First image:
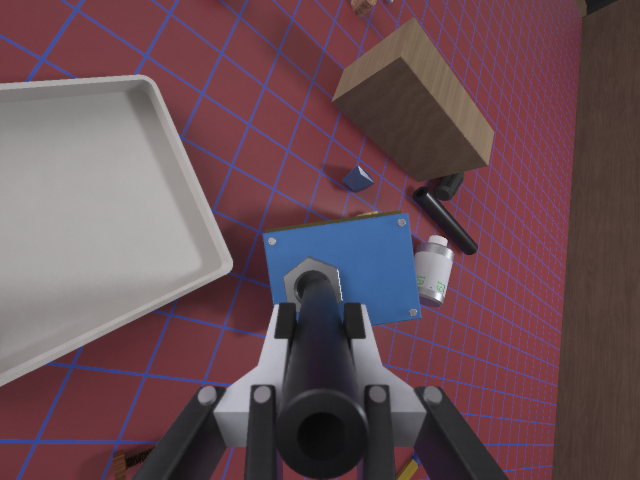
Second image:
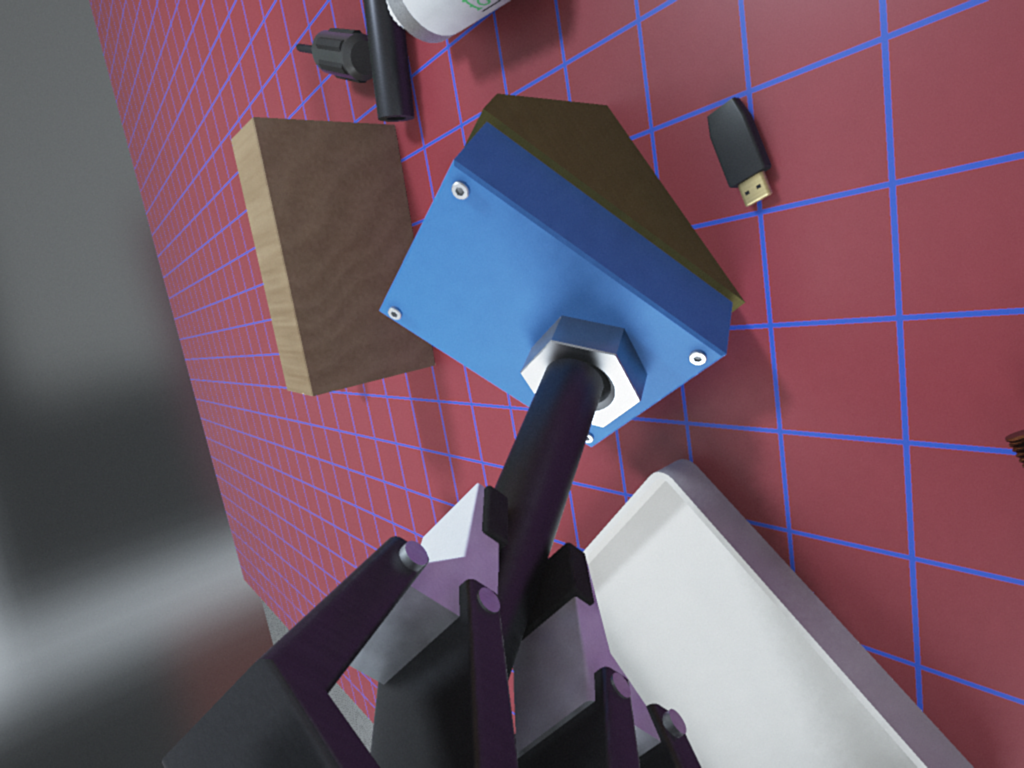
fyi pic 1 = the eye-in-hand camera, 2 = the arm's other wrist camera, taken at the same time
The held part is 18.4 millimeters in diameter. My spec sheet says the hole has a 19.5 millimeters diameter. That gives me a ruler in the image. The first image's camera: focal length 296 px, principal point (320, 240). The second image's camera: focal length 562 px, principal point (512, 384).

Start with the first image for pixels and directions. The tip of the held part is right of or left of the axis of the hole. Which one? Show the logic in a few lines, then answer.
Tip at (319, 293), hole at (312, 289)
Gap along the axis ≈ 1.9 mm
Pushed straight in, it lands at (319, 292)
Its miss has a component of 6.2 px right
Scale that way ≈ 1.67 px/mm
Offset = 6.2 / 1.67 = 3.7 mm
So: right
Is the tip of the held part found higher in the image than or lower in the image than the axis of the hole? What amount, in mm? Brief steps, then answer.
Tip at (319, 293), hole at (312, 289)
Gap along the axis ≈ 1.9 mm
Pushed straight in, it lands at (319, 292)
Its miss has a component of 3.8 px down in the image
Scale that way ≈ 1.65 px/mm
Offset = 3.8 / 1.65 = 2.3 mm
So: 2.3 mm lower
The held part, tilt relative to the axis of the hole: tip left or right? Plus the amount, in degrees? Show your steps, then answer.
Tip at (319, 293)
50 mm back along its center line: (319, 320)
If it were straight, that would be at (318, 321)
The difference has a component of 1.0 px right
At about 2.36 px/mm, that's 1.0 / 2.36 = 0.4 mm
Its rear end leans asin(0.4 / 50) = 0° that way
So: 0°
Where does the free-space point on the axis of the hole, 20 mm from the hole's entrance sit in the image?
(311, 297)
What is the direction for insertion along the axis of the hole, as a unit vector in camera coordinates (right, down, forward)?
[0.00, -0.05, 1.00]
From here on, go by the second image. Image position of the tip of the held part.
(573, 381)
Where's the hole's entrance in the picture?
(578, 386)
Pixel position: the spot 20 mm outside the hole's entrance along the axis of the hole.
(561, 435)
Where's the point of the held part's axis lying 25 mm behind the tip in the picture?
(549, 444)
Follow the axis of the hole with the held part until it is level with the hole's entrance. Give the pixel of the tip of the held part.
(575, 376)
